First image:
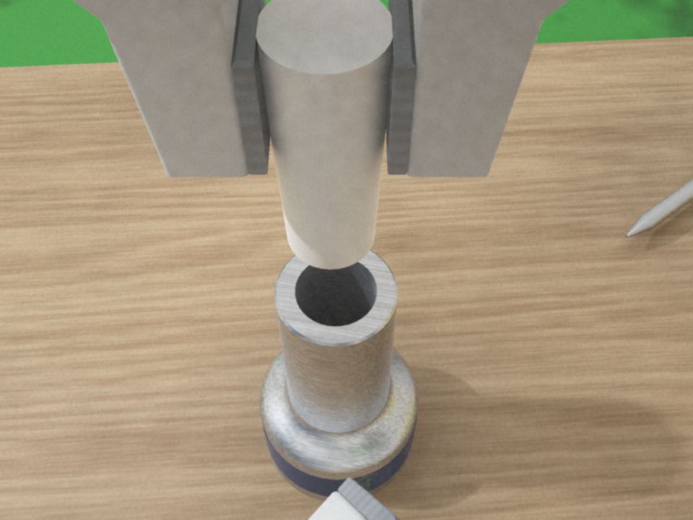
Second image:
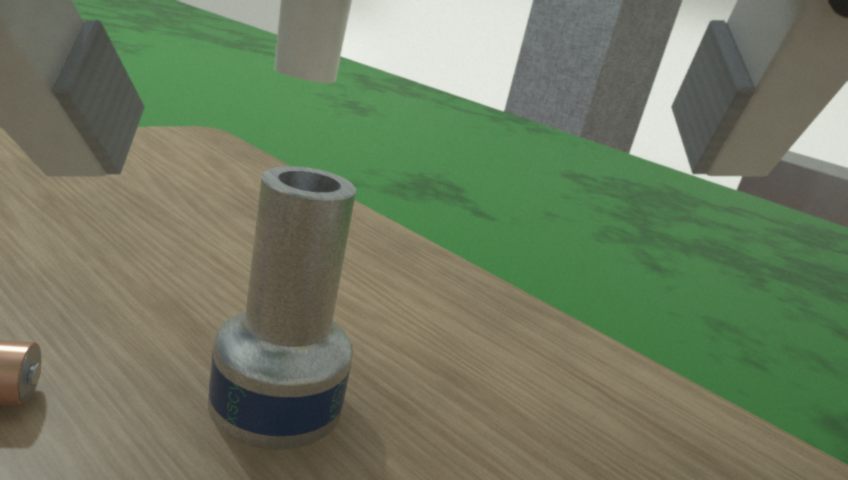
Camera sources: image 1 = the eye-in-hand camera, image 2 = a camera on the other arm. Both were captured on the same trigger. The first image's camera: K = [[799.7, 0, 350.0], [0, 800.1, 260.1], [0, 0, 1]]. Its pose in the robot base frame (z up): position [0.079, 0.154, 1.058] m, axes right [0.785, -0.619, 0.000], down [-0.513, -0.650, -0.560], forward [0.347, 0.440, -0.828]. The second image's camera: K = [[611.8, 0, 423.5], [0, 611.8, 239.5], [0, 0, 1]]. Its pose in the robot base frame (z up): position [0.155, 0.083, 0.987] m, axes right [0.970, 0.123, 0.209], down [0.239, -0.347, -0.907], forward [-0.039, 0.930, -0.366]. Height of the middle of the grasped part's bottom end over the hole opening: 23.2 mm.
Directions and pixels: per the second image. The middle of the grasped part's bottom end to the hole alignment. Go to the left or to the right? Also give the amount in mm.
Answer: Right, 4.1 mm

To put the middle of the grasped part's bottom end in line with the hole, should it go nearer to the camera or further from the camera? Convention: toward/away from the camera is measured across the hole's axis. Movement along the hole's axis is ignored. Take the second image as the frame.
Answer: Further

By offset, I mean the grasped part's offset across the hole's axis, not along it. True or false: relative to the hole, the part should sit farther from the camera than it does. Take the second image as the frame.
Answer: True
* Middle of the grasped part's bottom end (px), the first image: [331, 233]
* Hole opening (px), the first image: [336, 290]
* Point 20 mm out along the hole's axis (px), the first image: [334, 219]
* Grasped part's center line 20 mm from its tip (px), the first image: [328, 133]
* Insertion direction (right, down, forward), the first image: [0.00, 0.56, 0.83]
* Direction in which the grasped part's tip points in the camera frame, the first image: [0.00, 0.57, 0.82]
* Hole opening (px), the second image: [309, 181]
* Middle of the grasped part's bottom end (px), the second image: [305, 74]
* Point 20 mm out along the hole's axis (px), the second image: [323, 92]
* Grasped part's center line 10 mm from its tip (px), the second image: [312, 24]
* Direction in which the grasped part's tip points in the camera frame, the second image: [-0.22, 0.91, 0.35]
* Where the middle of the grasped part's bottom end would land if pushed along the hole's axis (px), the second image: [290, 182]
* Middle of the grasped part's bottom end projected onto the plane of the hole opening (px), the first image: [333, 315]

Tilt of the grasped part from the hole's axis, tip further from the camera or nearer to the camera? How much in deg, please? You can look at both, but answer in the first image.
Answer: Nearer, 1 degree
